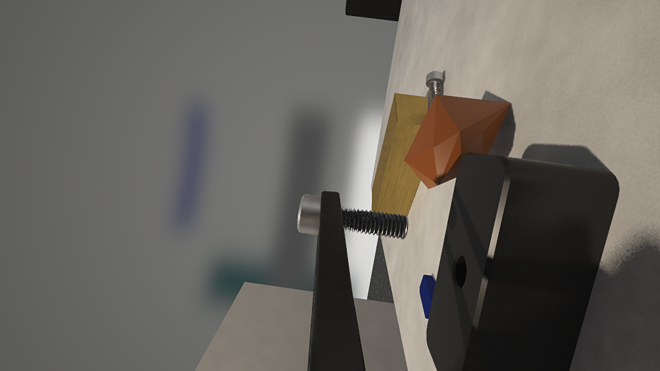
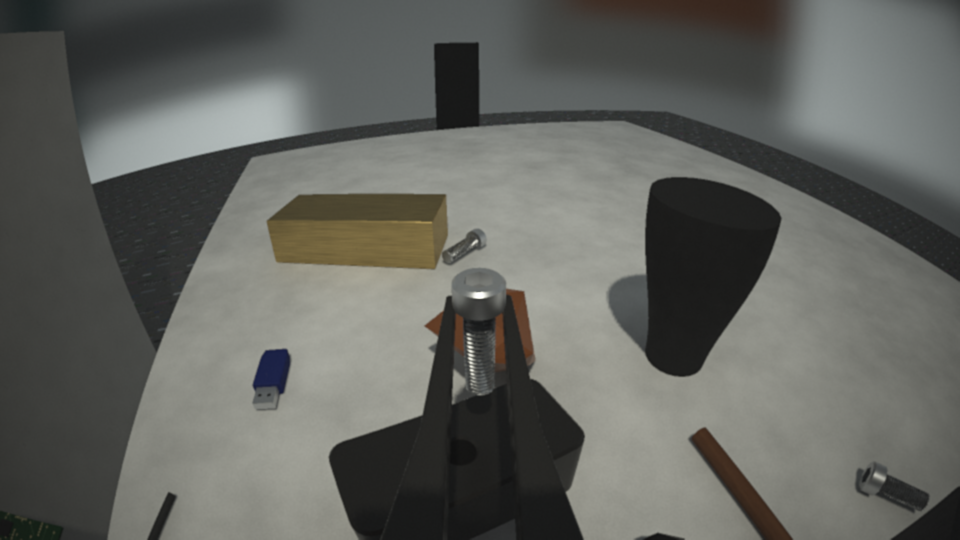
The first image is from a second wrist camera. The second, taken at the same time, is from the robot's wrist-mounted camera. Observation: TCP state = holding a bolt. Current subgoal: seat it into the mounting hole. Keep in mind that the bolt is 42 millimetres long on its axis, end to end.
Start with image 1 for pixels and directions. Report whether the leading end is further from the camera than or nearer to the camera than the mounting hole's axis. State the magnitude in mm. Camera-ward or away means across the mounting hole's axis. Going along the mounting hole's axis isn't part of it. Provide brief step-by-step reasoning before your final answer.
Image 1: leading end at (405, 227), mounting hole at (459, 271)
Image 2: leading end at (479, 385), mounting hole at (460, 450)
Let g be the gap along the axis, d the offset away from image 1's camera, and s the offset downward in image 1
s ≈ -13.6 mm
In image 1 it looks 20.3 mm out along the axis: 0.93 g + 0.37 d + 0.02 s = 20.3
In image 2 it looks 8.1 mm across the axis (right is positive): -0.65 d - 0.76 s = 8.1
Solving: g = 20.8 mm, d = 3.4 mm
Answer: Further, 3.4 mm
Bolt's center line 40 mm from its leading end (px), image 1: (305, 213)
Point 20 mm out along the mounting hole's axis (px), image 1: (406, 263)
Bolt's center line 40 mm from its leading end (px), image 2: (478, 285)
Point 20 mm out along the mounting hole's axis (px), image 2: (457, 414)
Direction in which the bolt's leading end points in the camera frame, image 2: [0.01, 0.86, 0.50]
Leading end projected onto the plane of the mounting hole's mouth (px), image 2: (480, 424)
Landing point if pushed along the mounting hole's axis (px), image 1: (458, 234)
